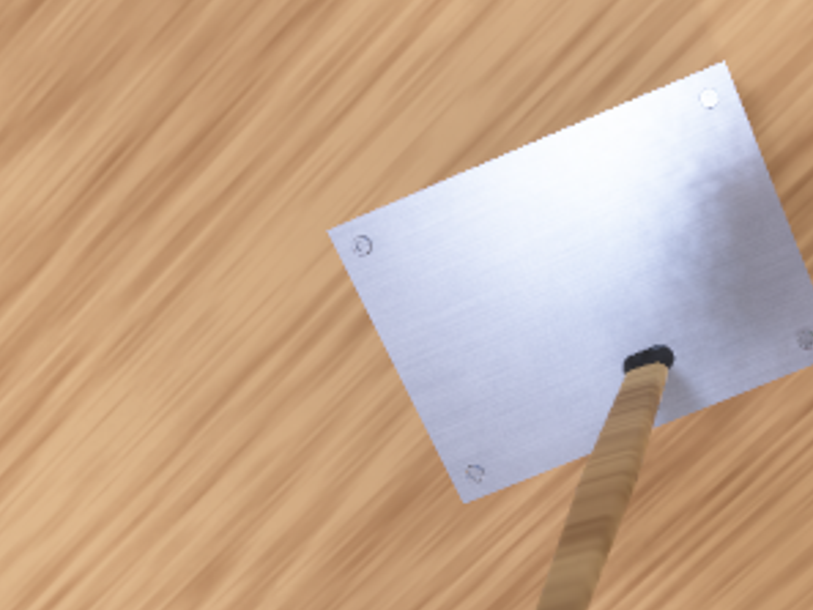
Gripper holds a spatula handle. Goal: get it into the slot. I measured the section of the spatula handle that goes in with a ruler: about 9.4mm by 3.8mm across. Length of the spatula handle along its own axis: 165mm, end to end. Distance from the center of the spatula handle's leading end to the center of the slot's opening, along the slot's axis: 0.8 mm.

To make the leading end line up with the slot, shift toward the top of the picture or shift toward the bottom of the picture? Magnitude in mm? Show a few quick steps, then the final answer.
Leading end at (648, 370), slot at (648, 362)
Gap along the axis ≈ 0.8 mm
Pushed straight in, it lands at (648, 369)
Its miss has a component of 6.7 px toward the bottom of the picture
Scale that way ≈ 4.57 px/mm
Offset = 6.7 / 4.57 = 1.5 mm
Final answer: 1.5 mm up

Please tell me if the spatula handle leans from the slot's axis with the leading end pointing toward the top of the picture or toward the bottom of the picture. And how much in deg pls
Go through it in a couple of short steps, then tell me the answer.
Leading end at (648, 370)
50 mm back along its center line: (618, 451)
If it were straight, that would be at (620, 433)
The difference has a component of 18.1 px toward the bottom of the picture
At about 5.9 px/mm, that's 18.1 / 5.9 = 3.1 mm
Its tail end leans asin(3.1 / 50) = 4° that way, so its leading end points toward the top of the picture
Final answer: 4 degrees up

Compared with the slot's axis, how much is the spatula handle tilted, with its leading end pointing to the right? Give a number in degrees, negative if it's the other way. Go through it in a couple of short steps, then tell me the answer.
Leading end at (648, 370)
50 mm back along its center line: (618, 451)
If it were straight, that would be at (620, 433)
The difference has a component of 2.5 px to the left
At about 6.15 px/mm, that's 2.5 / 6.15 = 0.4 mm
Its tail end leans asin(0.4 / 50) = 0° that way
Final answer: 0

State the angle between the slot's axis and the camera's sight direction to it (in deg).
13

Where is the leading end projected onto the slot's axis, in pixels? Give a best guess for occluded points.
(647, 363)
